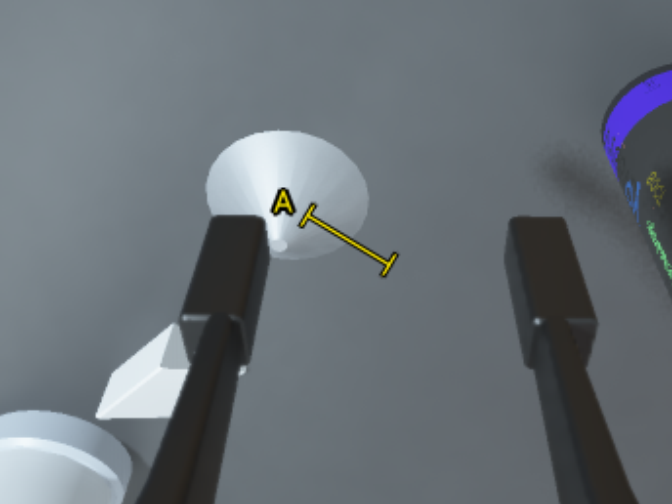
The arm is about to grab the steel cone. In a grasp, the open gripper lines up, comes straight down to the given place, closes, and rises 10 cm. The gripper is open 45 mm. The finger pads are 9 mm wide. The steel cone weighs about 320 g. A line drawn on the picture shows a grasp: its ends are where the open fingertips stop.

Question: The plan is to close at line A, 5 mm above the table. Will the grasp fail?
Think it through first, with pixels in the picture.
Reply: Open fingertips: (307, 215) and (389, 264)
Way in: a finger hits the steel cone at (282, 250).
Answer: Yes.
